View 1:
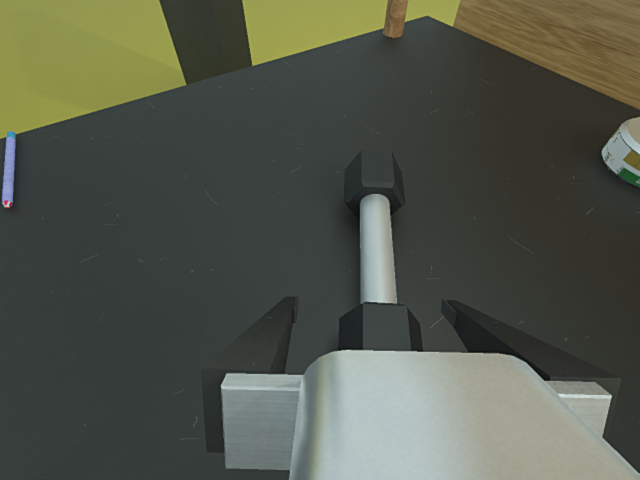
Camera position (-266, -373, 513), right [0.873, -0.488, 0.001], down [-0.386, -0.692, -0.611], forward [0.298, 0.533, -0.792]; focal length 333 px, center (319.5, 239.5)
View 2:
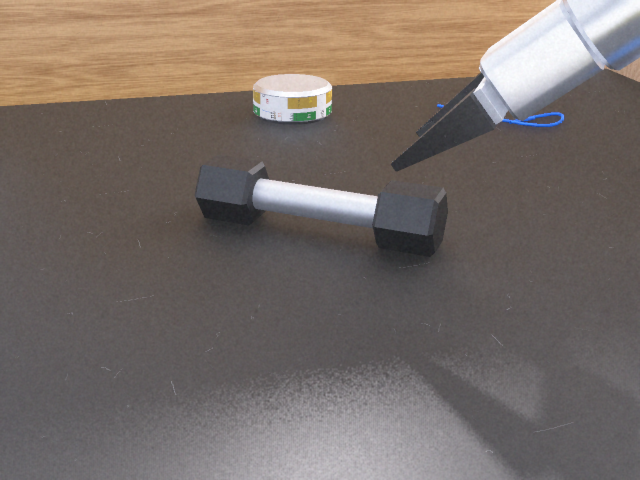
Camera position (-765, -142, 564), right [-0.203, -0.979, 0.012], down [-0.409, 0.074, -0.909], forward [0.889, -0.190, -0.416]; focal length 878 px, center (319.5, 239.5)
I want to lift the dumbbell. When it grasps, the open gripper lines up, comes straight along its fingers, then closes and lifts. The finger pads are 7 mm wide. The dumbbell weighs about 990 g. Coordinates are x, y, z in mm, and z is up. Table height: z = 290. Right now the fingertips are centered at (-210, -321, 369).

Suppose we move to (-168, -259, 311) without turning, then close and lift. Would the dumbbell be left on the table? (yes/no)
no

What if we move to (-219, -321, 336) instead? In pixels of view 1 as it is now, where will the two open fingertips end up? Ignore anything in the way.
(285, 337) and (410, 340)

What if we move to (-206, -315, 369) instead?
(300, 289) and (439, 292)
